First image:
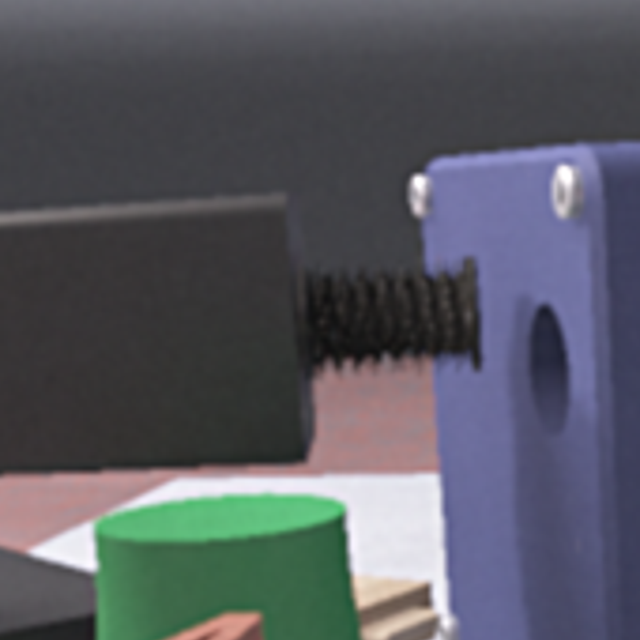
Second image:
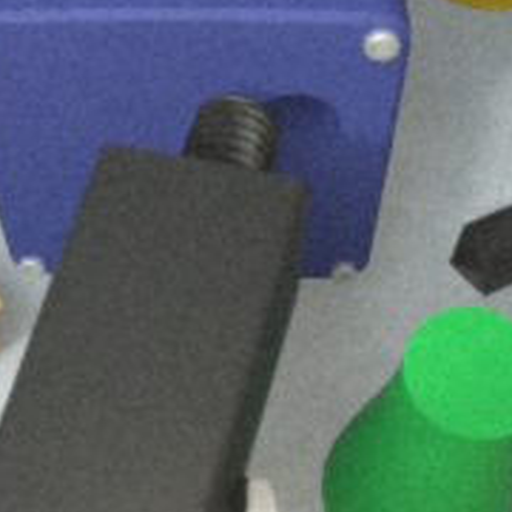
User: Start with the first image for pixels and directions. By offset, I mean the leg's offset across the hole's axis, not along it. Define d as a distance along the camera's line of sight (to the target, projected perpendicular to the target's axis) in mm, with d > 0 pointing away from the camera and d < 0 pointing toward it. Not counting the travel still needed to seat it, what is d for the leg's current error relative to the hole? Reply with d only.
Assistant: 9.8
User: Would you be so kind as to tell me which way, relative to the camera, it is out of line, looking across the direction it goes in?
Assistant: Away from the camera
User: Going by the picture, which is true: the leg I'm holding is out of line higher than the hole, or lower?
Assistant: higher
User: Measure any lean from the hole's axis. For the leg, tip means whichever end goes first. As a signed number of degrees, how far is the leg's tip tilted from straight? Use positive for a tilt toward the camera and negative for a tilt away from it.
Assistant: +13°
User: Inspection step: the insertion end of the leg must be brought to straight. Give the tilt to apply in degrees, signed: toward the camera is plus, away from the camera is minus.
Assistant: -13°
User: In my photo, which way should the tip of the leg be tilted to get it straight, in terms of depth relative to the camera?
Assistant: Away from the camera
